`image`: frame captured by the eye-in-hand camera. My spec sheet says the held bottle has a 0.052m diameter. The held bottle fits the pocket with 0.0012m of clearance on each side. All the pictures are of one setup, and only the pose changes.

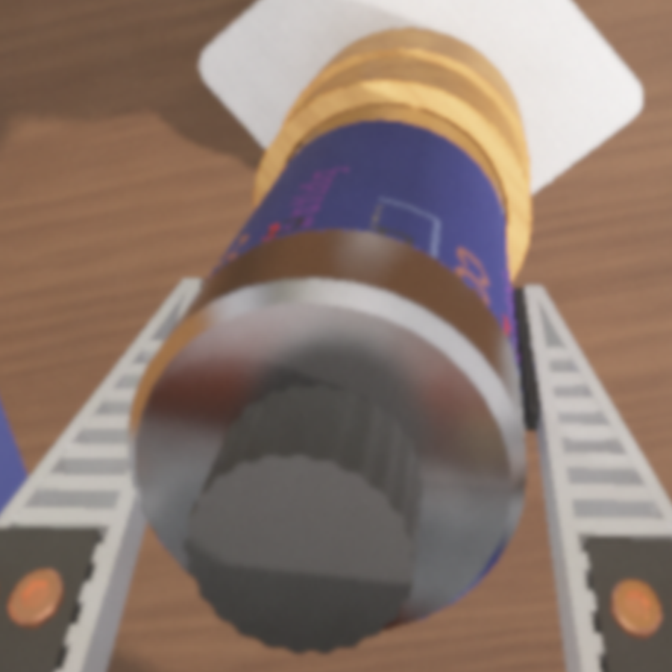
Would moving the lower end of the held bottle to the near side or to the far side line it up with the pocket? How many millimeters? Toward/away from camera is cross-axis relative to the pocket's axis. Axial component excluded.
Far side, 0.9 mm
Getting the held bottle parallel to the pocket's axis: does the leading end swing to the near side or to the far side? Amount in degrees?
0 degrees
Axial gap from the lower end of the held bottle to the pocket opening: 0.3 mm

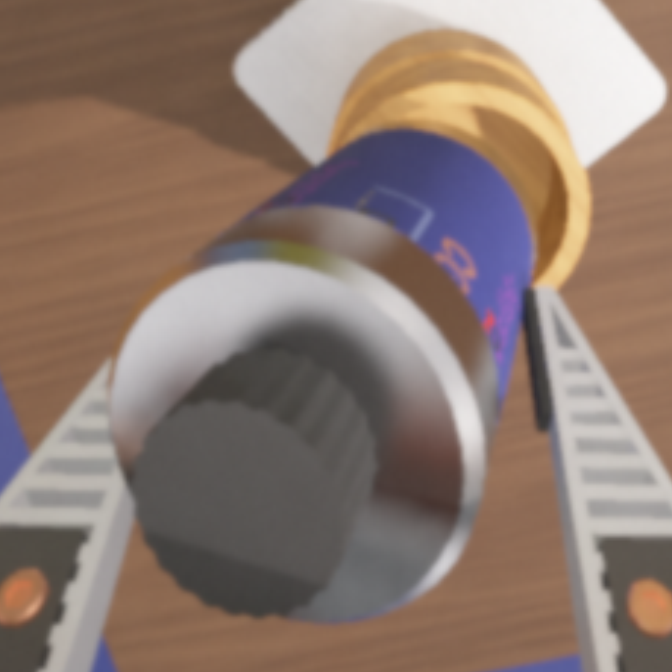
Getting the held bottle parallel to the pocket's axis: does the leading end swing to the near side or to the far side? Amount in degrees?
Near side, 7 degrees
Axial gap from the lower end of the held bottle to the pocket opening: 7.9 mm

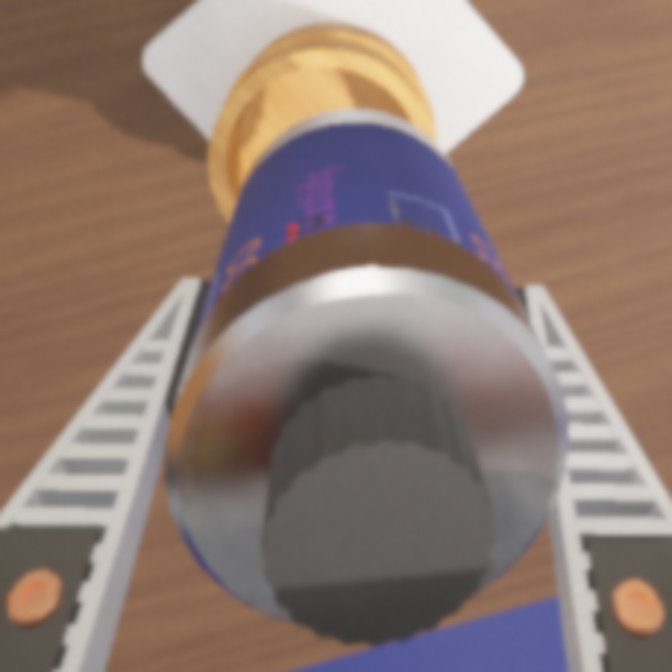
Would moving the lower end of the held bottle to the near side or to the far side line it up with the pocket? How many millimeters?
Near side, 0.4 mm
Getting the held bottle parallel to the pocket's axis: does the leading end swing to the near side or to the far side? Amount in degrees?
Far side, 2 degrees
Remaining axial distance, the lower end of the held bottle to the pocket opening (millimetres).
Can't tell exactly at this size: roughly 30 to 53 mm. A closer look would settle it.

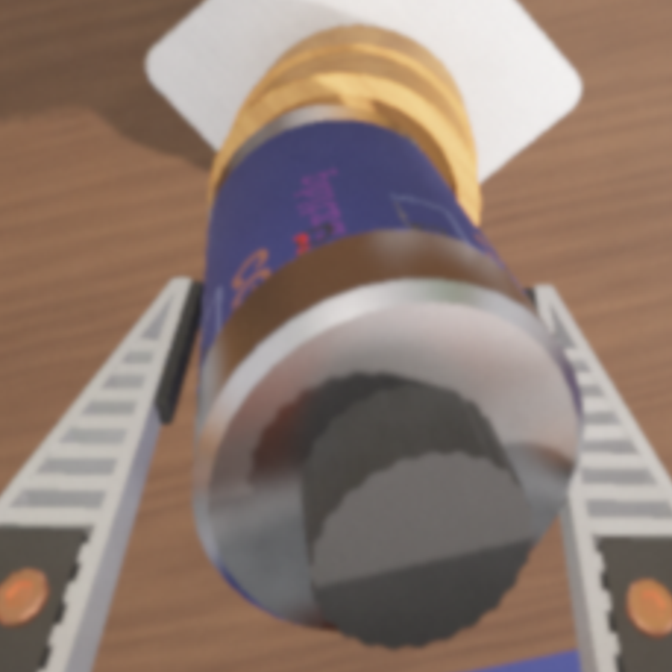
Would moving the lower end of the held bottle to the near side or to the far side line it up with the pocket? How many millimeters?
Far side, 0.3 mm
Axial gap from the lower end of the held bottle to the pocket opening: 6.5 mm

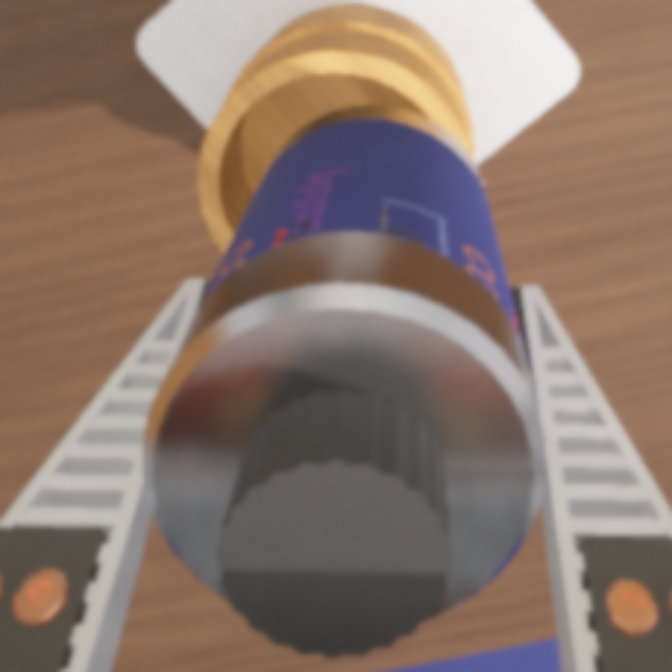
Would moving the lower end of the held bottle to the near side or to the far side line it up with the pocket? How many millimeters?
Near side, 3.4 mm
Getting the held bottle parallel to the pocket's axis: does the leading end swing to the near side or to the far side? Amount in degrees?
0 degrees
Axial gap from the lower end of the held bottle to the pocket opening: 2.6 mm

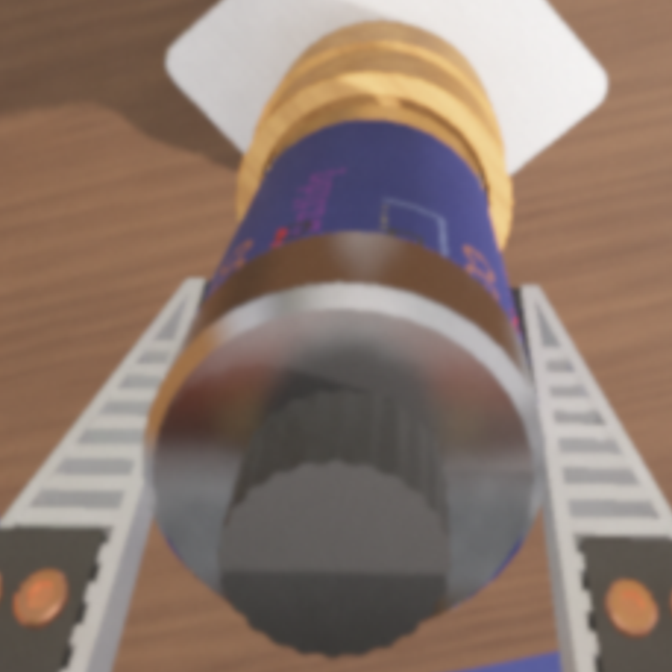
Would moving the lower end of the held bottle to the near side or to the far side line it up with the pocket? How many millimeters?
0.0 mm
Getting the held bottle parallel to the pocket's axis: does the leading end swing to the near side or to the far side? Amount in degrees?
0 degrees
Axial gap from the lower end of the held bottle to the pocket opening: 2.9 mm

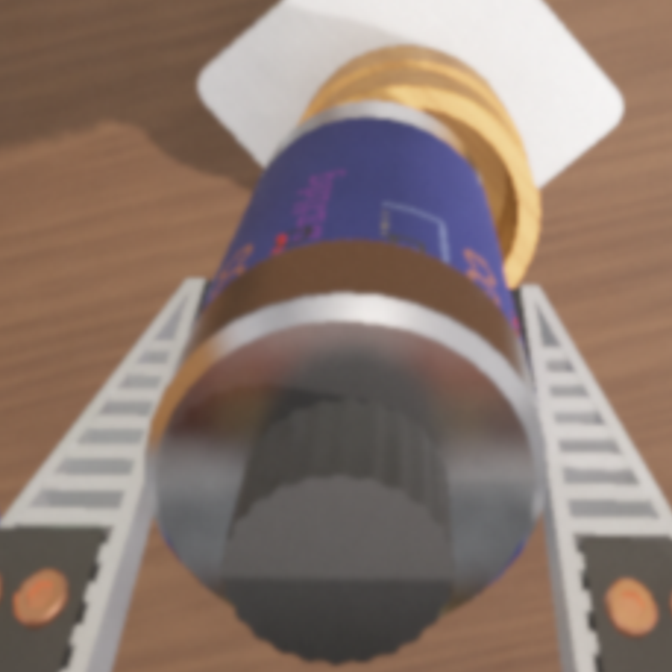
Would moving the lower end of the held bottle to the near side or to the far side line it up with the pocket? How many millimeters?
Far side, 5.2 mm
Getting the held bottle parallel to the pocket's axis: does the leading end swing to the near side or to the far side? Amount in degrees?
Far side, 5 degrees
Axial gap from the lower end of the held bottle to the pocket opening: 9.0 mm

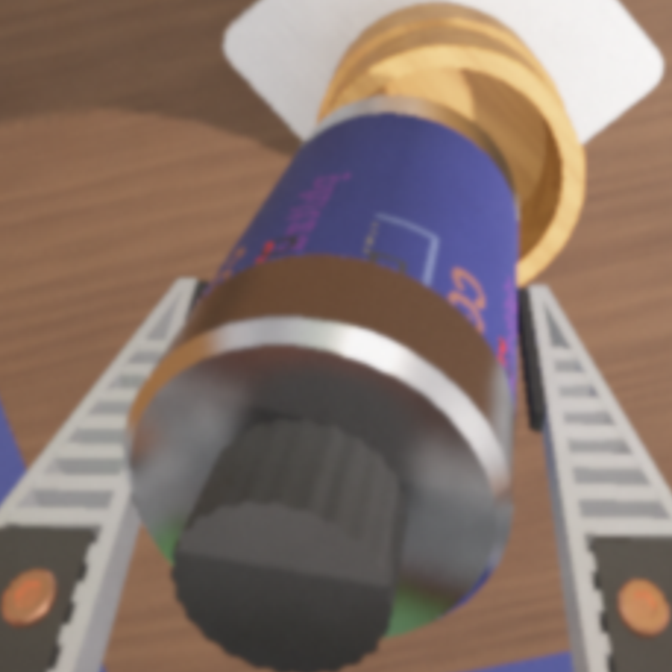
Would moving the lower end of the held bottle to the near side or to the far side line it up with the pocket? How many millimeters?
Near side, 2.1 mm
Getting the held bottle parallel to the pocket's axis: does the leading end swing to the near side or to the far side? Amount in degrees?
Far side, 5 degrees
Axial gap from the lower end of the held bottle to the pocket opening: 4.3 mm
